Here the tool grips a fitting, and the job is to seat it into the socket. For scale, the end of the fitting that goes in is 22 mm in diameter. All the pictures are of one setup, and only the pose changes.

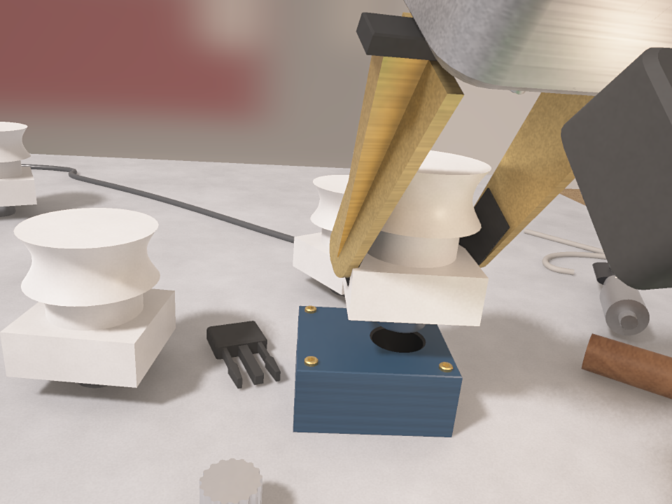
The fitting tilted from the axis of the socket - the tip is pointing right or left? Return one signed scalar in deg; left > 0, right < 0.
0.0
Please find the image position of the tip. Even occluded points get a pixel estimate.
(399, 320)

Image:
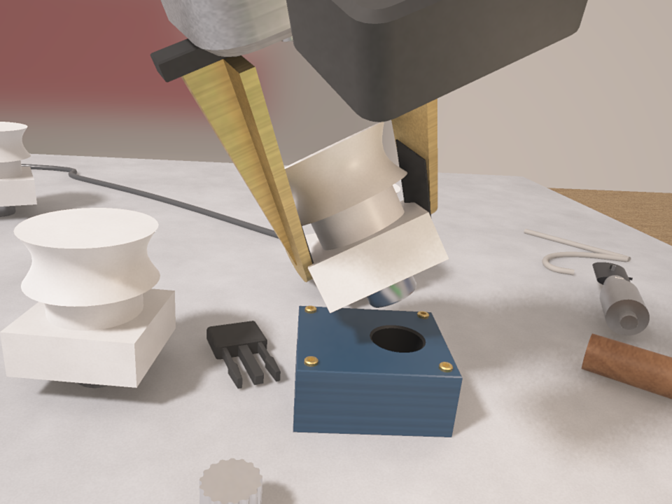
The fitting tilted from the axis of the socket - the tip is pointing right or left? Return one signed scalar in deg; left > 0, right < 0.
-30.4
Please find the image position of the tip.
(393, 295)

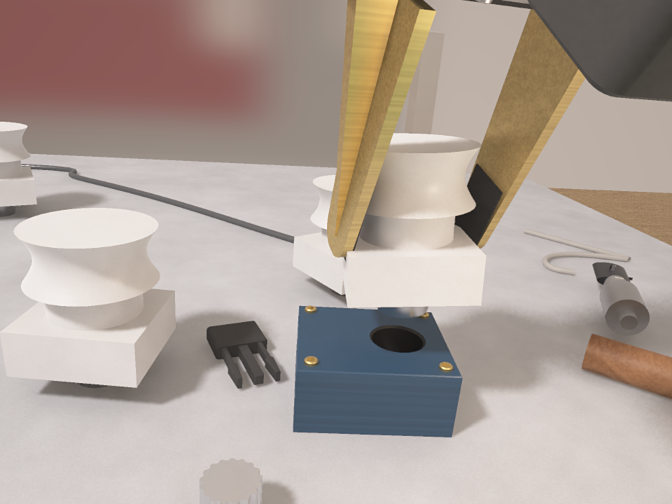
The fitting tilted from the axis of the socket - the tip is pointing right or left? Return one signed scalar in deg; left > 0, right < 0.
-4.2
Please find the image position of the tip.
(401, 307)
